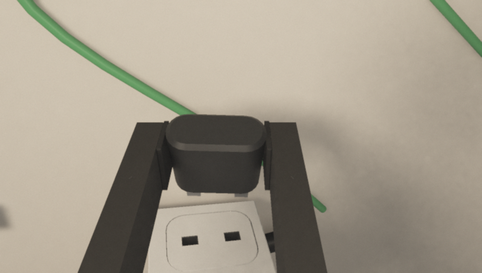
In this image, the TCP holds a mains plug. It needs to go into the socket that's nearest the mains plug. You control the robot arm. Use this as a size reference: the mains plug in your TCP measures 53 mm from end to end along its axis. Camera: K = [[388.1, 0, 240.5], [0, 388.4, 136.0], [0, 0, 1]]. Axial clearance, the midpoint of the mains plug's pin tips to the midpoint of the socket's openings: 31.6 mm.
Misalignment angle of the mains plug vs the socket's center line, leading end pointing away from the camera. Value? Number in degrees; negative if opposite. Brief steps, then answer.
If it were straight, the mains plug would be seen about 47° from end-on
It's seen about 25° from end-on
Its back end leans 47 - 25 = 22° closer to the camera, so its leading end points farther from the camera
Answer: 22

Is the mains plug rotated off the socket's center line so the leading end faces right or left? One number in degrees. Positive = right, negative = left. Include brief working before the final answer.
Leading end at [217, 193]
50 mm back along its center line: [216, 134]
If it were straight, that would be at [221, 100]
The difference has a component of 3.7 px left
At about 2.62 px/mm, that's 3.7 / 2.62 = 1.4 mm
Its back end leans asin(1.4 / 50) = 2° that way, so its leading end points right
Answer: 2

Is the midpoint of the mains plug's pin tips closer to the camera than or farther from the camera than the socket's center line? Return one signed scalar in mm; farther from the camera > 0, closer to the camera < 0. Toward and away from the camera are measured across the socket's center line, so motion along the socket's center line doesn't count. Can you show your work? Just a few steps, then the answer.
Leading end at [217, 193], socket at [211, 238]
Gap along the axis ≈ 31.6 mm
Pushed straight in, it lands at [216, 238]
Its miss has a component of 0.4 px farther from the camera
Scale that way ≈ 1.52 px/mm
Offset = 0.4 / 1.52 = 0.3 mm
Answer: 0.3

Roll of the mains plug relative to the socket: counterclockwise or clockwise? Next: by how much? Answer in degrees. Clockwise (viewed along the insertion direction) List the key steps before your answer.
Across its leading end, its midline runs from [187, 192] to [247, 193]
Matched to the socket, that would run from [187, 197] to [247, 189]
So it's rolled about 10° clockwise
Answer: Clockwise, 10°
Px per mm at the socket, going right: 1.9
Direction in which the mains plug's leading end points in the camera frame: [-0.04, 0.55, 0.83]
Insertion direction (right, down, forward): [-0.06, 0.82, 0.57]
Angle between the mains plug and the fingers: 69°
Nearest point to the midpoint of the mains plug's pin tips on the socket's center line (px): [212, 193]
